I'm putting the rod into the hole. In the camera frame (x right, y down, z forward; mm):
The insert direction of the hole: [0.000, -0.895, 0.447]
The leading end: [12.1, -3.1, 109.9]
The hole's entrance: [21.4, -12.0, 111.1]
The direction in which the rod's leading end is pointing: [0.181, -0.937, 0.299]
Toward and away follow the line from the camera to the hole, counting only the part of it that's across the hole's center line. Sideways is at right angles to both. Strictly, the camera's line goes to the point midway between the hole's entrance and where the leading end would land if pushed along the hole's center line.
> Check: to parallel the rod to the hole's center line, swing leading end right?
No
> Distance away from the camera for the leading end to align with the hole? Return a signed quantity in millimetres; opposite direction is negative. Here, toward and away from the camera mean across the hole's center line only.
-1.3
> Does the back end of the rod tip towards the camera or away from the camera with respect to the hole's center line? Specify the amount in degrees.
Away, 7°
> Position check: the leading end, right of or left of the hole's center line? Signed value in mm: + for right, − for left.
-9.6
